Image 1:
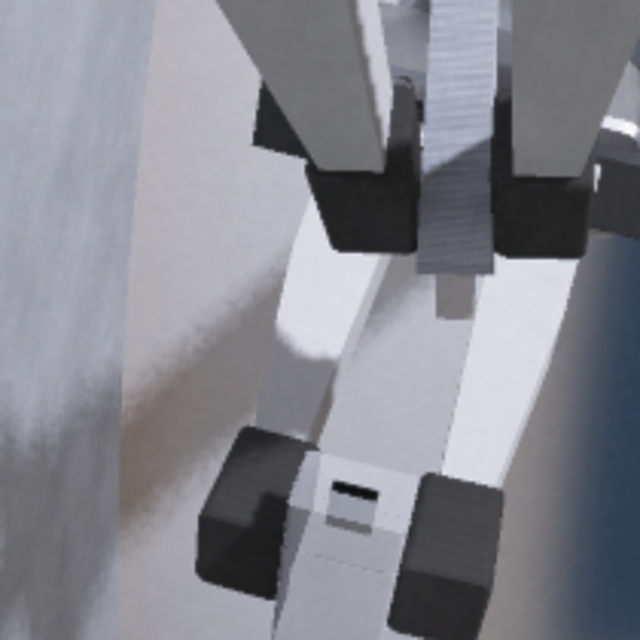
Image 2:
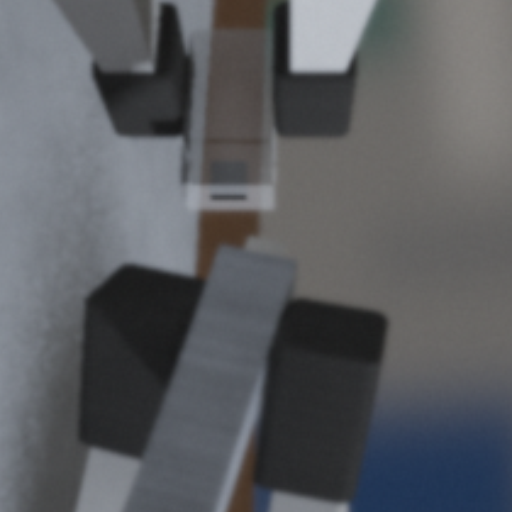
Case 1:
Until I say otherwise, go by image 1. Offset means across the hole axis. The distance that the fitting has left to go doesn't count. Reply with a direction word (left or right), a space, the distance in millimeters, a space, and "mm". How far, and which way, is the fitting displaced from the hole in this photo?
right 7 mm
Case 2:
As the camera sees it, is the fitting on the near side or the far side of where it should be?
the far side
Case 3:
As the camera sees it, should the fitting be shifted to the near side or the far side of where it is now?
the near side
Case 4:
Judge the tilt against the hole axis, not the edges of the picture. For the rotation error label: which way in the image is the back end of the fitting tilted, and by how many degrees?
Left, 10.7°
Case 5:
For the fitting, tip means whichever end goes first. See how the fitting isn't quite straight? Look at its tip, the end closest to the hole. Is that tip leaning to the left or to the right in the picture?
Right
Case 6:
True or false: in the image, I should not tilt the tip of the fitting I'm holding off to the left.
False
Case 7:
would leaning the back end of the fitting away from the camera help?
no
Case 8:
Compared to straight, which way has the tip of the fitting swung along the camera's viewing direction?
Toward the camera
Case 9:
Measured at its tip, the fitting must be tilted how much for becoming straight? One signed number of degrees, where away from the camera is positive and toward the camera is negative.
+29.0°
